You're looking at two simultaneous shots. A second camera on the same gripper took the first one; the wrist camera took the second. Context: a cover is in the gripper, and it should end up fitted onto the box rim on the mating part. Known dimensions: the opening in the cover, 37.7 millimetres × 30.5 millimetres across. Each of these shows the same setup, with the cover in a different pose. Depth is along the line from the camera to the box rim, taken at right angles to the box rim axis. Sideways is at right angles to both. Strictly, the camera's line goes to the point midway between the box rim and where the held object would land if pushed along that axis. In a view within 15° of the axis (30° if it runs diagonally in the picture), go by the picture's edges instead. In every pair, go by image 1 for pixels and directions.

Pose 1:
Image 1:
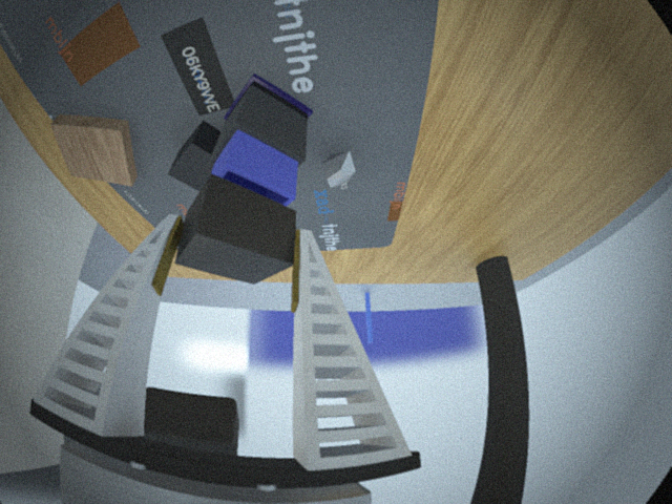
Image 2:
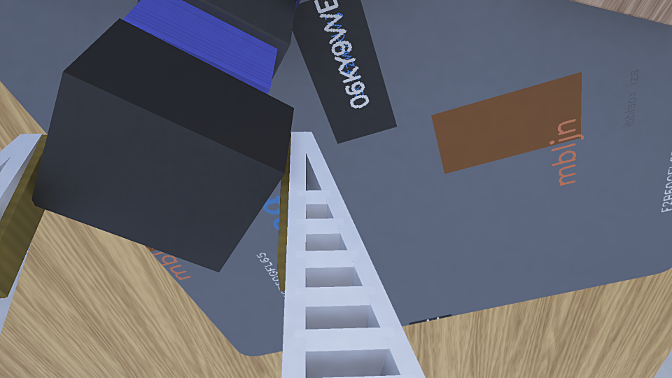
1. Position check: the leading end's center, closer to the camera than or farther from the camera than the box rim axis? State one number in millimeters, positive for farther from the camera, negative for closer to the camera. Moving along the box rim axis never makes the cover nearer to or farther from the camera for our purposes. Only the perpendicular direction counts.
-0.2

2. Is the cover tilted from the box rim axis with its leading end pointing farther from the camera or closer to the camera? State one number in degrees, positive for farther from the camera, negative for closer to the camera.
-1

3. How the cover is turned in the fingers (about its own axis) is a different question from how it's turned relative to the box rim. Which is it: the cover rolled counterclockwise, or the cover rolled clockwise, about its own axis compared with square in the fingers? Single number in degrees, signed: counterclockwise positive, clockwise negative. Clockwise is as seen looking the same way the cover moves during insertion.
-30

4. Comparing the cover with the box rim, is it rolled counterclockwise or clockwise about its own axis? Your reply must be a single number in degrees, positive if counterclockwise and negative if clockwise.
-2
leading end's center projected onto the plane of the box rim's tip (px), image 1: (240, 197)
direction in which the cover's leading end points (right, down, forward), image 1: [-0.03, -0.90, 0.43]

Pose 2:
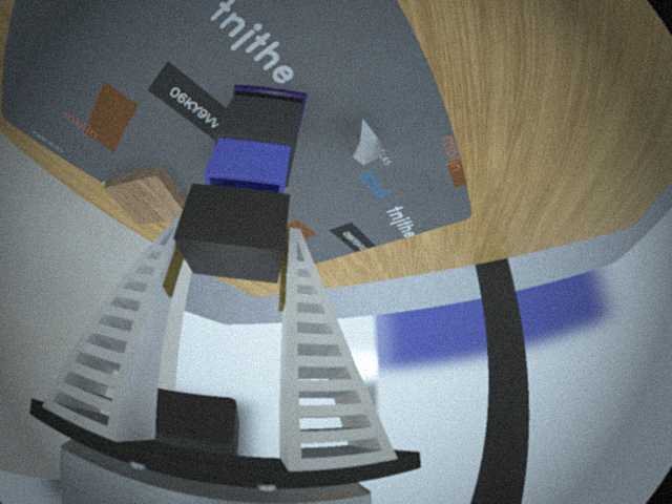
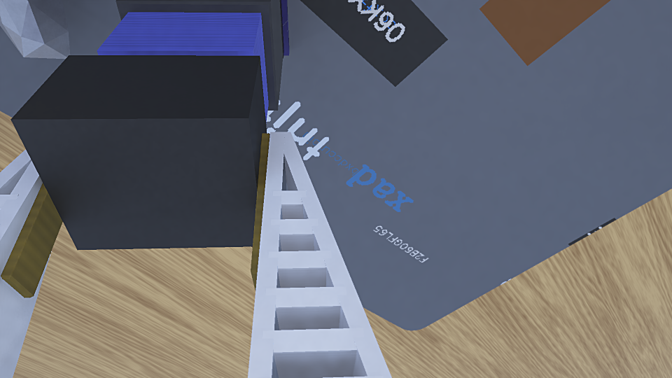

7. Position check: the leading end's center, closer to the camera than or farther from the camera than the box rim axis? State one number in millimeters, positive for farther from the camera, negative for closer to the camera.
0.0

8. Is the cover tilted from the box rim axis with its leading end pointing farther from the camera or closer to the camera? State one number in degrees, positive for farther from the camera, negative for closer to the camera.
0

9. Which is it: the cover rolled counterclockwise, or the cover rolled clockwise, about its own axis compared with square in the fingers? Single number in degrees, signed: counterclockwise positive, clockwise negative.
0

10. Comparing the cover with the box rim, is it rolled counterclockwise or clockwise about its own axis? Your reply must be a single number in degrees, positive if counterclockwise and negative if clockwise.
0
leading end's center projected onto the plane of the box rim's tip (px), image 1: (244, 198)
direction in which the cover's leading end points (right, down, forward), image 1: [0.00, -0.89, 0.46]

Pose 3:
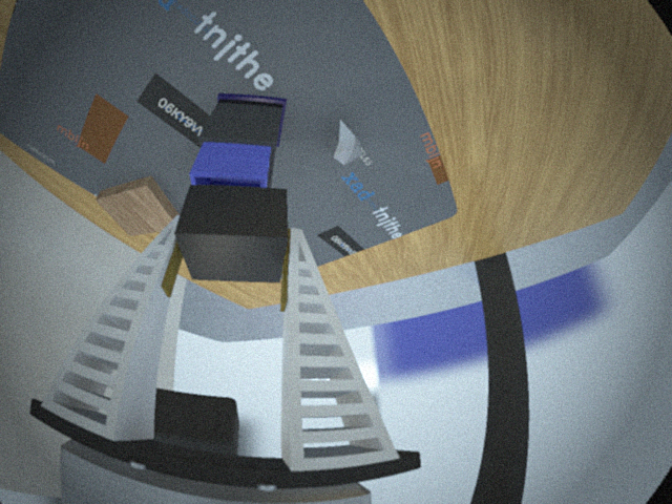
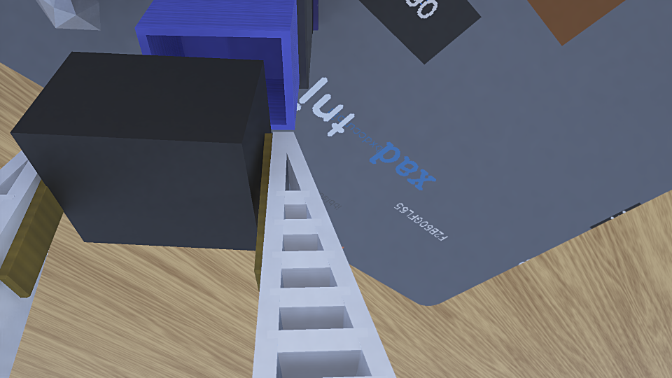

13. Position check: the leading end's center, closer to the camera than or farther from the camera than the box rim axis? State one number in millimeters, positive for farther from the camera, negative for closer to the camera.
-3.5

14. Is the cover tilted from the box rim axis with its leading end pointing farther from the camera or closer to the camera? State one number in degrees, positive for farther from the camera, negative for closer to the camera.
5

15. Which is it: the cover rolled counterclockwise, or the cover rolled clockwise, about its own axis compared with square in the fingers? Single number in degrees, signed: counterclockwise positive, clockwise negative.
0

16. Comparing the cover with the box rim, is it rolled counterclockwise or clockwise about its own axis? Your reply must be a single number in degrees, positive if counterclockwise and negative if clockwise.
0
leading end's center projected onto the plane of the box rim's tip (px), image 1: (242, 195)
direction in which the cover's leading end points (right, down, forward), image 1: [-0.11, -0.82, 0.56]

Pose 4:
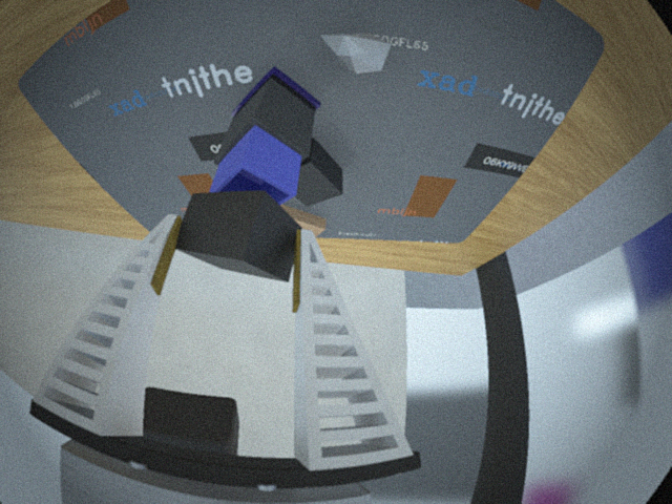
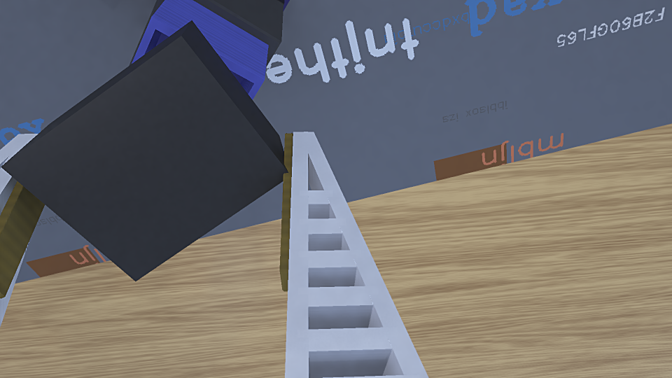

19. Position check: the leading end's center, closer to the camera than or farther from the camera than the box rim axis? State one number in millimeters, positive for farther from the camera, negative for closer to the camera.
-1.9

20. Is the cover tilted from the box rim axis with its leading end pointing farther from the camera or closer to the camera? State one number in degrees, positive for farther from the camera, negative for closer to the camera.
-12

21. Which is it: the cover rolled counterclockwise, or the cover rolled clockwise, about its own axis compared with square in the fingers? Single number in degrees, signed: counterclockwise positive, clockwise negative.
33

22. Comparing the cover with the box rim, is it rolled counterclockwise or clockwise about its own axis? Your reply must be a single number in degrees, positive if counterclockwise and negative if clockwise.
-25
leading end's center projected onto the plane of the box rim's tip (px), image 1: (250, 195)
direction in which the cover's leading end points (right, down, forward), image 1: [0.21, -0.94, 0.25]

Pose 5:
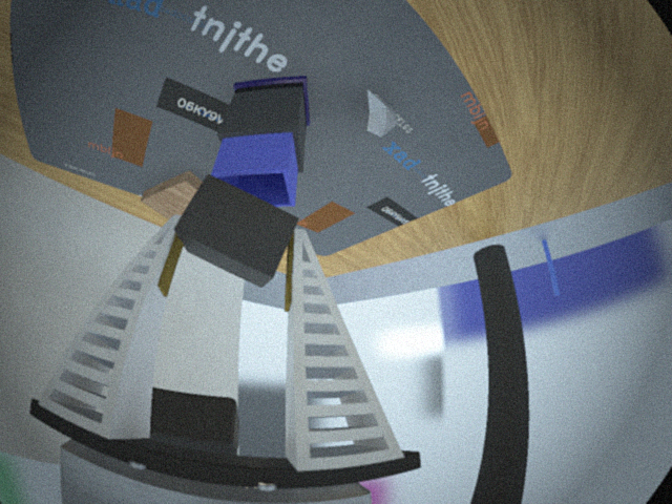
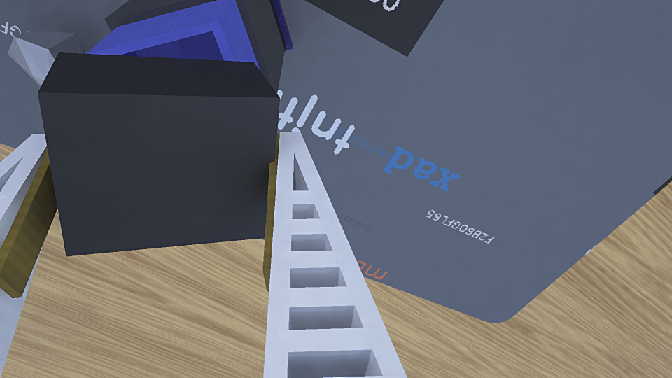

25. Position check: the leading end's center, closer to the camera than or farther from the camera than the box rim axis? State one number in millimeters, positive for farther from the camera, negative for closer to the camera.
-2.7

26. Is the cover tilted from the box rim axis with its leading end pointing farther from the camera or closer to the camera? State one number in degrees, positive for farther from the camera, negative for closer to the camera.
-7

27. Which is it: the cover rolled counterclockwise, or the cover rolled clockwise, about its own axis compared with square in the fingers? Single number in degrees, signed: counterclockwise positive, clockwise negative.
-8

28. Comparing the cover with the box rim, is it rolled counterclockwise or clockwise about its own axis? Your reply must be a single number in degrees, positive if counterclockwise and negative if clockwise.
-23
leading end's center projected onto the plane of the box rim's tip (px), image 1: (253, 187)
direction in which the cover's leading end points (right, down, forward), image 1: [0.33, -0.87, 0.36]
